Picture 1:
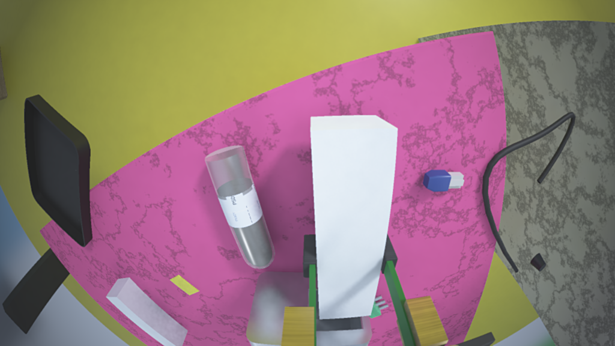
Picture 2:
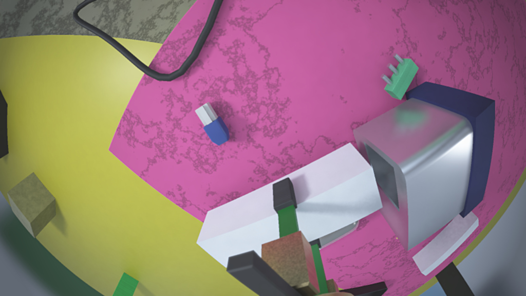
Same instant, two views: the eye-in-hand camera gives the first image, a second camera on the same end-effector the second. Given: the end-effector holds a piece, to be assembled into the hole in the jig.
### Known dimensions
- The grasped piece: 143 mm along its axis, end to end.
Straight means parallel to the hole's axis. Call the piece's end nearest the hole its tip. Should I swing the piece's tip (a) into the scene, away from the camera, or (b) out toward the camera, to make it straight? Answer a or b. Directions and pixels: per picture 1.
a
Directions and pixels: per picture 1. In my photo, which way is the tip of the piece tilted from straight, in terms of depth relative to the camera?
Toward the camera
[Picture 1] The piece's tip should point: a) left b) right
a
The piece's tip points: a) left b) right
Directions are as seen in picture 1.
b
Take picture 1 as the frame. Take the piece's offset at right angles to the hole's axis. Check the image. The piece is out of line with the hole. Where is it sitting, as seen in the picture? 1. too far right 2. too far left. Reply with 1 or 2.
1
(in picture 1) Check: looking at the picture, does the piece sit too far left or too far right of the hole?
Too far right
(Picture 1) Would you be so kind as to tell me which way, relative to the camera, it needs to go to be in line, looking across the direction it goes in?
Toward the camera
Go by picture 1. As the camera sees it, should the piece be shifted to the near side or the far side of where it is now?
the near side
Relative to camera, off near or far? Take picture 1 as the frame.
Far
